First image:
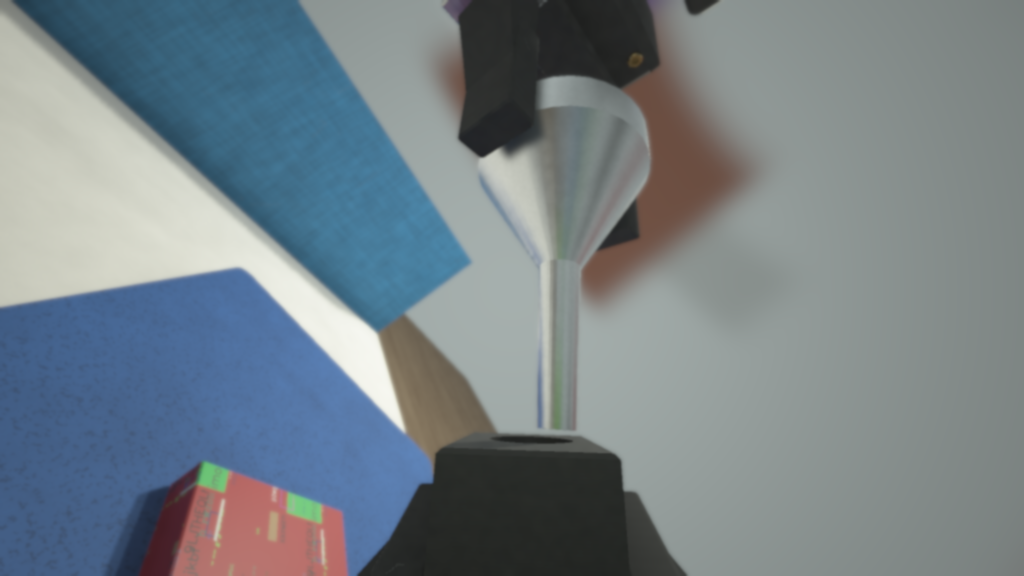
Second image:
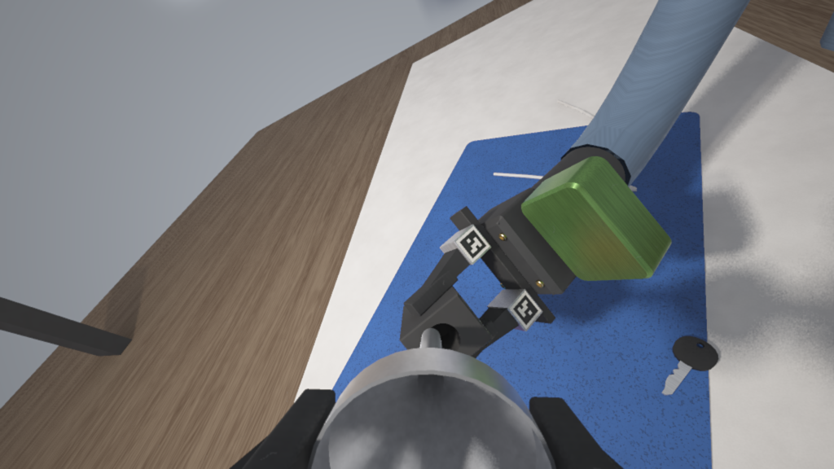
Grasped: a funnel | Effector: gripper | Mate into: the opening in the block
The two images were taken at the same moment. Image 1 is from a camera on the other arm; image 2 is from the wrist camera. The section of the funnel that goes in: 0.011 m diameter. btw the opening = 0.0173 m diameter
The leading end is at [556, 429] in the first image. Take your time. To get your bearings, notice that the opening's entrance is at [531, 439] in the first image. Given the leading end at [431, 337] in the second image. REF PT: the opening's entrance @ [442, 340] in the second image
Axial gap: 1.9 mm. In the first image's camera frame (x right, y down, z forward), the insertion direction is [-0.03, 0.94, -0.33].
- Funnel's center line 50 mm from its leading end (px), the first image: [560, 232]
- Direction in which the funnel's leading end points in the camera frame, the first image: [-0.07, 0.92, -0.39]
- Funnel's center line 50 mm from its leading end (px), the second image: [430, 403]
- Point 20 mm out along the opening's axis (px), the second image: [448, 360]
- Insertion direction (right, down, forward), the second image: [-0.02, -0.01, 1.00]
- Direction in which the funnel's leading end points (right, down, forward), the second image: [0.05, -0.02, 1.00]
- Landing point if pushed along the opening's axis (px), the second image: [430, 335]
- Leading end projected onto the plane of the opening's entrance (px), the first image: [557, 439]

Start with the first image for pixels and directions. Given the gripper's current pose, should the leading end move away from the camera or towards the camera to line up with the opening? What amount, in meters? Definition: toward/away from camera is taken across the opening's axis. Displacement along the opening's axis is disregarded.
Towards, 0.0033 m

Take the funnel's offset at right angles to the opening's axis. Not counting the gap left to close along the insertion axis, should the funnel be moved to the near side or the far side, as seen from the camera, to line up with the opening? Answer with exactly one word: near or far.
near

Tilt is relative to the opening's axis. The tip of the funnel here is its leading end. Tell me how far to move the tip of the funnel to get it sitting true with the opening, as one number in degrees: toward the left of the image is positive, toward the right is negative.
-2°

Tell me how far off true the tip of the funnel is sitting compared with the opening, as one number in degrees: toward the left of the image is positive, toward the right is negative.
2°

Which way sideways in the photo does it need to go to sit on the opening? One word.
left

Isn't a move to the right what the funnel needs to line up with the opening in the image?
No

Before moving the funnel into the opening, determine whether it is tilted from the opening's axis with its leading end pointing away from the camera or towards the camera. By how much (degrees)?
Towards, 3 degrees

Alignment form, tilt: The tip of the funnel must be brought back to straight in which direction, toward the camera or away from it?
The tip must be brought back 3° away from the camera.
